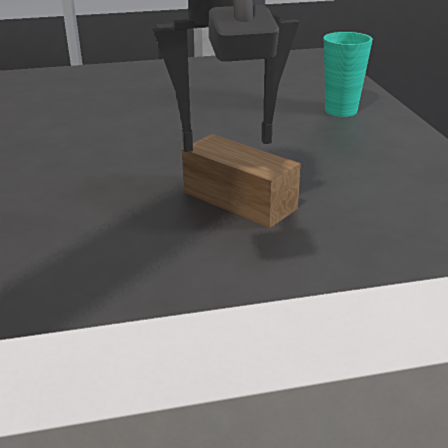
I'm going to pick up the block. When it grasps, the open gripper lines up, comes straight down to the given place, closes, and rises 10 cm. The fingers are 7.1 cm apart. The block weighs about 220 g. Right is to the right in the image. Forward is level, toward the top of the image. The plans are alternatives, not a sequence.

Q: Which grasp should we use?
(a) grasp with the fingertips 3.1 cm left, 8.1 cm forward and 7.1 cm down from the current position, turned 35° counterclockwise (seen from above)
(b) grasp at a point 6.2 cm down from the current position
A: (a)

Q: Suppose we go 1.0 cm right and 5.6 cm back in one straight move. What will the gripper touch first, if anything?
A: Nothing

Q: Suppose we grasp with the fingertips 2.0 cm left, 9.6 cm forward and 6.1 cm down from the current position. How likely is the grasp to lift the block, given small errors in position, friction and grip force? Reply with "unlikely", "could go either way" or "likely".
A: unlikely
